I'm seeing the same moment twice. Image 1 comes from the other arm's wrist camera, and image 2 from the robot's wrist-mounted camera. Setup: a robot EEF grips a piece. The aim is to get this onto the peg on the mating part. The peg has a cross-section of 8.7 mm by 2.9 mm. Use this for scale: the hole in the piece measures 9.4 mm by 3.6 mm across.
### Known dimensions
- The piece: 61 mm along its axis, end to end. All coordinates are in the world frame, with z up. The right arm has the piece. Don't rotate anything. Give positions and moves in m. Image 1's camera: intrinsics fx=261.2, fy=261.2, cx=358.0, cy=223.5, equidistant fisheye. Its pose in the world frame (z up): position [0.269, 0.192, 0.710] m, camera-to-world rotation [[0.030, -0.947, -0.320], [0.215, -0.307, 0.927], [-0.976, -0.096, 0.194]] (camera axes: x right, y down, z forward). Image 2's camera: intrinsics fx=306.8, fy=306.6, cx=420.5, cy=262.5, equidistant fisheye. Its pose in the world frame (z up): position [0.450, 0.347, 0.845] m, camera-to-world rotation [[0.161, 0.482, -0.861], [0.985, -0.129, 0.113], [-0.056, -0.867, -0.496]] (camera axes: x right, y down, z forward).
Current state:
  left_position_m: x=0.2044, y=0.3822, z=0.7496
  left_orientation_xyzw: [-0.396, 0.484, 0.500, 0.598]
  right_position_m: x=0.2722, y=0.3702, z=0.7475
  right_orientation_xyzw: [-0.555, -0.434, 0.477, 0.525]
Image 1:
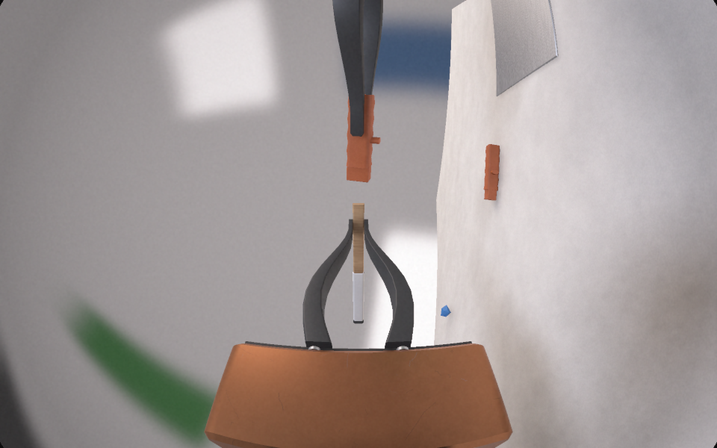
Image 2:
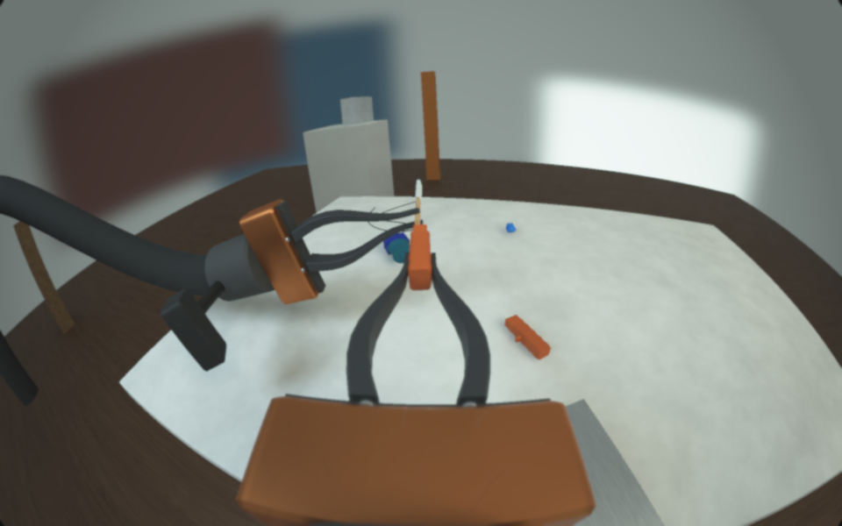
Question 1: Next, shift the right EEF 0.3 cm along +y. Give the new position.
x=0.2722, y=0.3732, z=0.7475
